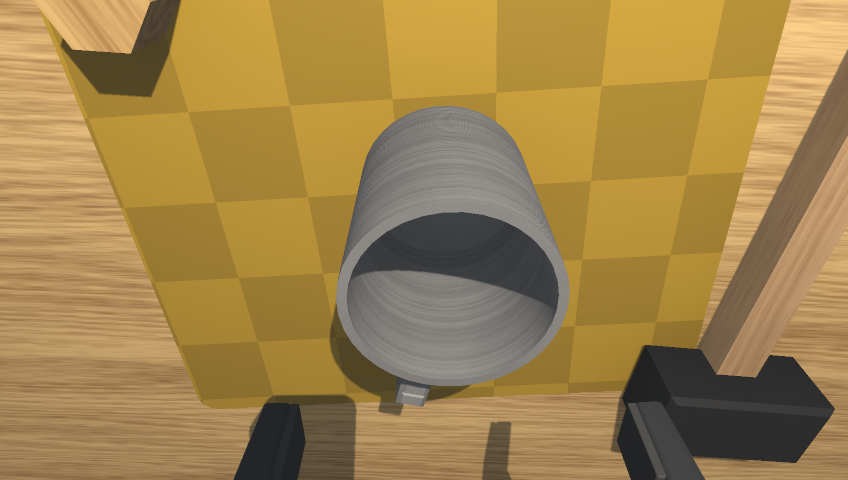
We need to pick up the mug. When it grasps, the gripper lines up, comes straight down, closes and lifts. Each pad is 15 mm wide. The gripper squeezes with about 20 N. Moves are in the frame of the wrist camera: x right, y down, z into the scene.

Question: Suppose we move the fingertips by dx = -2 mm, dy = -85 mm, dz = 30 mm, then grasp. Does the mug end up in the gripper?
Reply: No

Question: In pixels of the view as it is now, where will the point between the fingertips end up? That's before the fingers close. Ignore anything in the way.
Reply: (450, 125)

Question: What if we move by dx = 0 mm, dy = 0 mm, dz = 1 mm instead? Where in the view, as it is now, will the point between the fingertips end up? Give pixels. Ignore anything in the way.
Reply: (462, 420)

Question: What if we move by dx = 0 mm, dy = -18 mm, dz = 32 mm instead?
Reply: (455, 331)

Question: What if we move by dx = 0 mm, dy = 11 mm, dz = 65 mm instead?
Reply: (450, 393)
